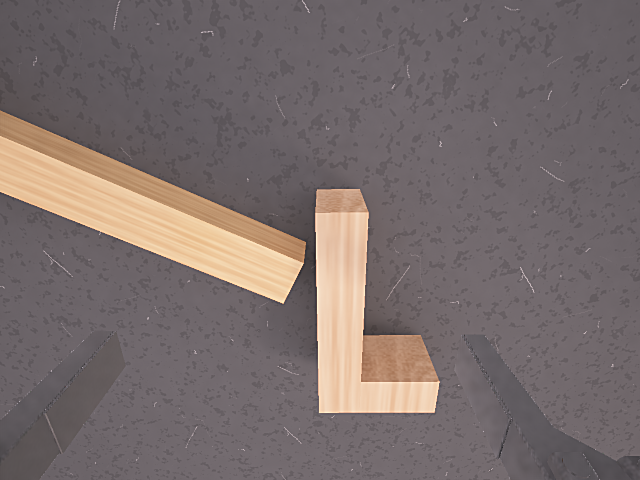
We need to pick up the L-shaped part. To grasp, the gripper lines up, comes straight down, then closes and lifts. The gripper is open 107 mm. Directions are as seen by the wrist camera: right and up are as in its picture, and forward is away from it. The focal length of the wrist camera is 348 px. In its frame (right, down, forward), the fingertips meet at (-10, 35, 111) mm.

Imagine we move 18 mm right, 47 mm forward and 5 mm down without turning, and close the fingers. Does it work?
Yes.

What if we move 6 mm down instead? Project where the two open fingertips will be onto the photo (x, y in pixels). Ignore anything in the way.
(121, 367) and (457, 370)

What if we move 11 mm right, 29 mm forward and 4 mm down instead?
(190, 335) and (456, 338)
